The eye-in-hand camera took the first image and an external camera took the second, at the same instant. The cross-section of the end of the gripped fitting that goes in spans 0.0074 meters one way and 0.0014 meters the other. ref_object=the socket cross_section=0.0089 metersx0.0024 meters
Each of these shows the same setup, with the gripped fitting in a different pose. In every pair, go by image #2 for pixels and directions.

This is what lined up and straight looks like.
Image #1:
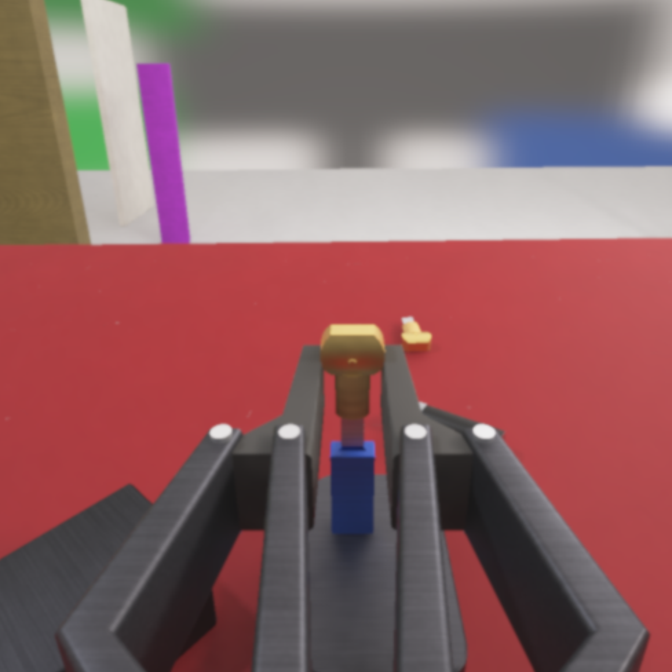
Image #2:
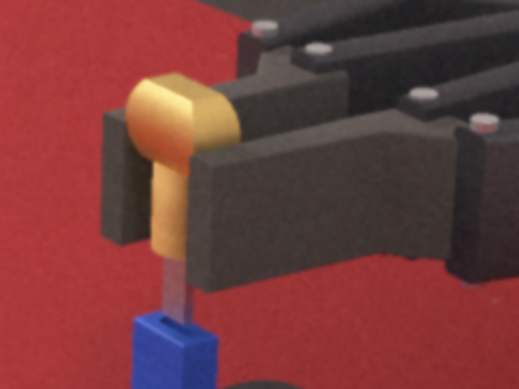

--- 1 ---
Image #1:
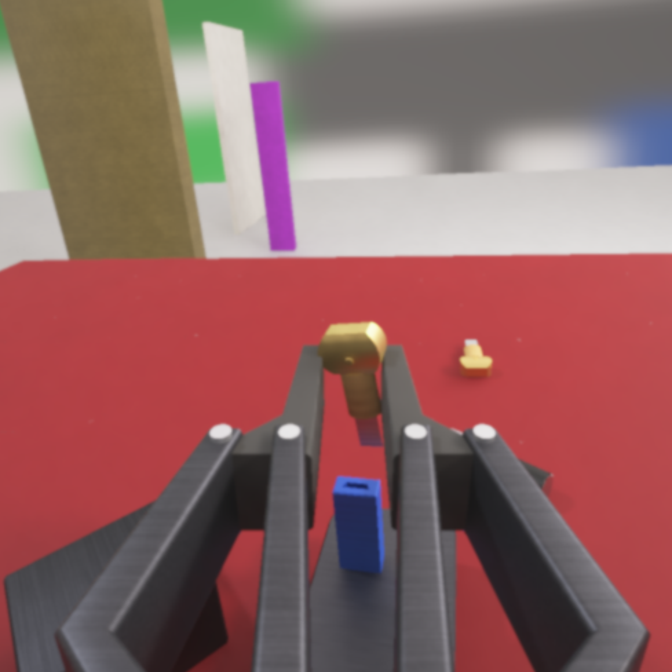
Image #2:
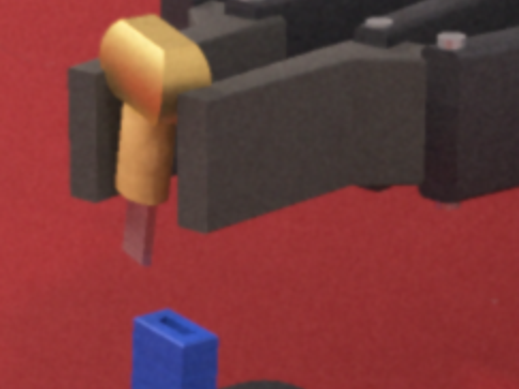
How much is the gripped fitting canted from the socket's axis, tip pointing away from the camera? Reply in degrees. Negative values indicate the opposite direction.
5.8
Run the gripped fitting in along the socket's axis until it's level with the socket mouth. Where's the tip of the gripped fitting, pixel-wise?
[133, 322]
